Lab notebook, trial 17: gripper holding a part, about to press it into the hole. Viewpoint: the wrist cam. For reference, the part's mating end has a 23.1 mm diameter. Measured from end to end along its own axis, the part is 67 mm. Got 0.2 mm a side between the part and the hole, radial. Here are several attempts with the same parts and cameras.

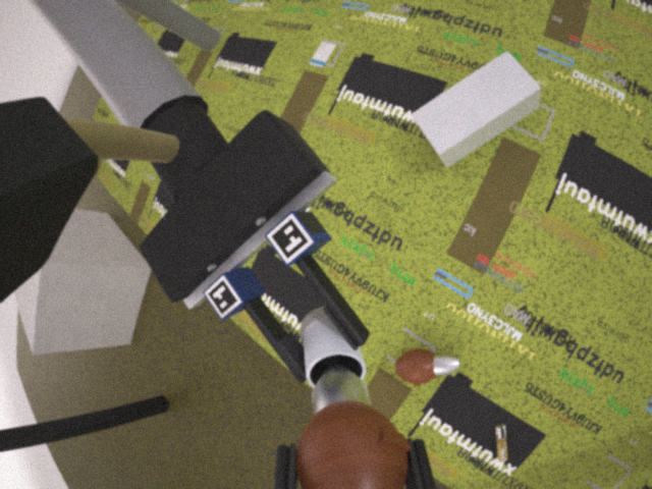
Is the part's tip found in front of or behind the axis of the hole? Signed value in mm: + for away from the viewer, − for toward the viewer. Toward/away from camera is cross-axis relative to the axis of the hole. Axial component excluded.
-0.2
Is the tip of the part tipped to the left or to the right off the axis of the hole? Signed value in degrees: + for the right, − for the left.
0
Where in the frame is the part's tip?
(336, 374)
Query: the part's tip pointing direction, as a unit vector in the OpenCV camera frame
[-0.10, -0.42, 0.90]

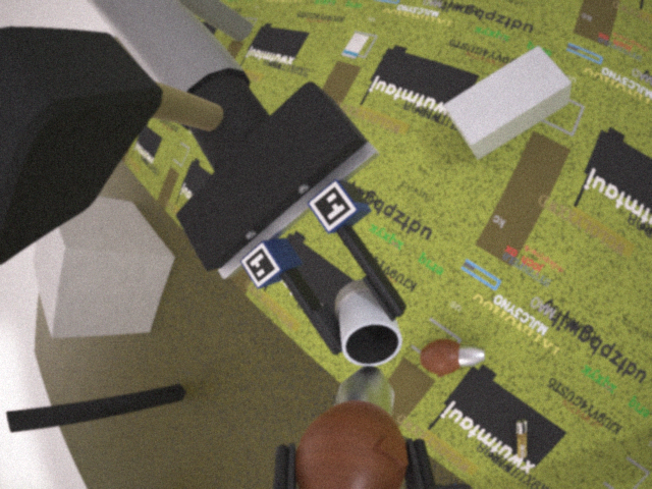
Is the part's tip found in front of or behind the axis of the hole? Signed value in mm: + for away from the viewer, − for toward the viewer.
10.7
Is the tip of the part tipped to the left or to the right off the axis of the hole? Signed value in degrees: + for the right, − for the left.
15
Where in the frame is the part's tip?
(370, 375)
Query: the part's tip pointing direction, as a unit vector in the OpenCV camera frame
[0.24, -0.41, 0.88]

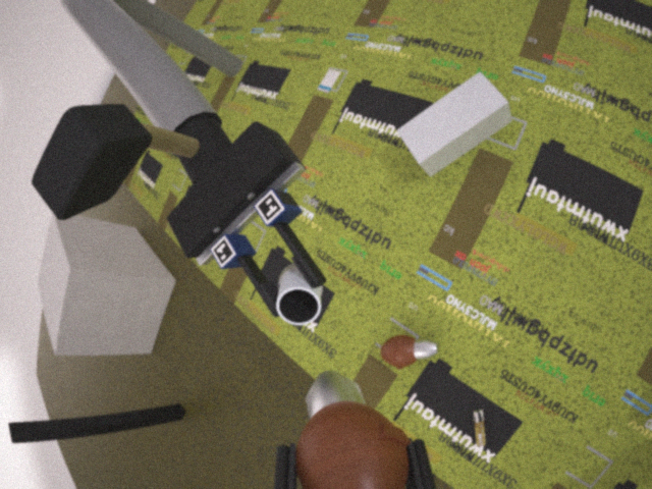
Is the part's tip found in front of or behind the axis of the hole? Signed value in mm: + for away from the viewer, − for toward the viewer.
0.4
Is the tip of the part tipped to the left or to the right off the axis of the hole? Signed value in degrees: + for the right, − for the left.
-9
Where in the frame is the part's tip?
(328, 380)
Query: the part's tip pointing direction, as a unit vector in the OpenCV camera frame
[-0.17, -0.35, 0.92]
